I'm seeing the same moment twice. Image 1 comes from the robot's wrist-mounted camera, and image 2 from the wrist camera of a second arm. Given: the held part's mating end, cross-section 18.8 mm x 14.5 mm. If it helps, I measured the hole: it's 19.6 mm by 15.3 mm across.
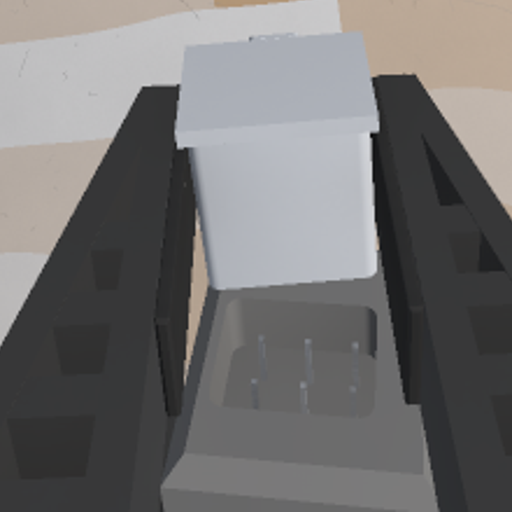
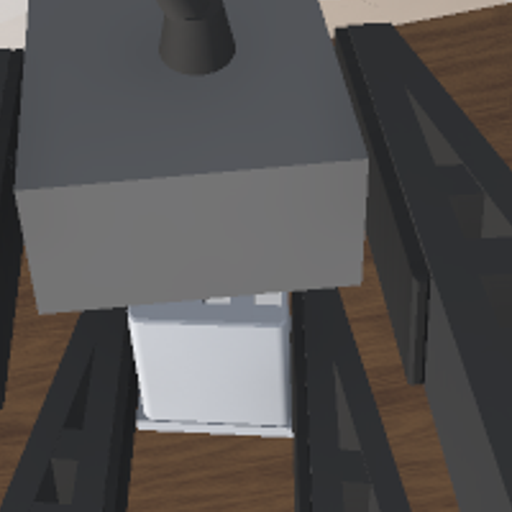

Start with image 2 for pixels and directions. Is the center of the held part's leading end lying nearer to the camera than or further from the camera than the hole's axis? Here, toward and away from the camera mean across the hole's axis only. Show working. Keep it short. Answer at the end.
Image 2: leading end at (208, 267), hole at (204, 182)
Image 1: leading end at (290, 235), hole at (296, 353)
Let g be the gap along the axis, d the offset away from image 2's camera, and s the offset to the right in image 2
s ≈ -0.1 mm
In image 2 it looks 9.8 mm out along the axis: 0.64 g - 0.77 d = 9.8
In image 1 it looks 12.3 mm out along the axis: 0.62 g + 0.78 d + 0.08 s = 12.3
Solving: g = 17.5 mm, d = 1.8 mm
Answer: further

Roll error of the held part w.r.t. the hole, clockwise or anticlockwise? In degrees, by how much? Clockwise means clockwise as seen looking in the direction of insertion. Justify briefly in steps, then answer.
Across its leading end, its midline runs from (132, 265) to (286, 269)
Matched to the hole, that would run from (131, 276) to (285, 259)
So it's rolled about 9° anticlockwise
Answer: anticlockwise, 9°

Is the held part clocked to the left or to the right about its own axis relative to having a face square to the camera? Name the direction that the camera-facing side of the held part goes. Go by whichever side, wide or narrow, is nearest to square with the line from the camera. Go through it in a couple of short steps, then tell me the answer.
Across its leading end, its midline runs from (132, 265) to (286, 269)
Square to the camera, that would run from (131, 274) to (285, 260)
So it's rolled about 7° to the left
Answer: left

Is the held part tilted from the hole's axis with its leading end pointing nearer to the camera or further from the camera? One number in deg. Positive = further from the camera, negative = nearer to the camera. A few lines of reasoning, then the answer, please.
Leading end at (208, 267)
20 mm back along its center line: (218, 365)
If it were straight, that would be at (214, 365)
The difference has a component of 0.0 px further from the camera
At about 7.41 px/mm, that's 0.0 / 7.41 = 0.0 mm
Its tail end leans asin(0.0 / 20) = 0° that way
Answer: 0

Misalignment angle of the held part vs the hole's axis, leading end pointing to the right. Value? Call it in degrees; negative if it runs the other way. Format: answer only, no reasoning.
-2

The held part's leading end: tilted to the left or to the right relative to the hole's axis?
left

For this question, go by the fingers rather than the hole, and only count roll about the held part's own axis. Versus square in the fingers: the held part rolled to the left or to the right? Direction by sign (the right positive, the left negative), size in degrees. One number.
0
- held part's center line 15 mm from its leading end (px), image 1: (280, 132)
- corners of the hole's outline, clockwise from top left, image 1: (228, 297), (377, 306), (374, 419), (206, 405)
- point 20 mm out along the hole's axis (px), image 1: (287, 230)
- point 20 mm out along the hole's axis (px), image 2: (211, 294)
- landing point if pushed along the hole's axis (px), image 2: (202, 168)
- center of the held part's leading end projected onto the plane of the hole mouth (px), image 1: (297, 340)

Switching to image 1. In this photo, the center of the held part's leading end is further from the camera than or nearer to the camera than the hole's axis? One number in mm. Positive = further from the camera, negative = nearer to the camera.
1.8
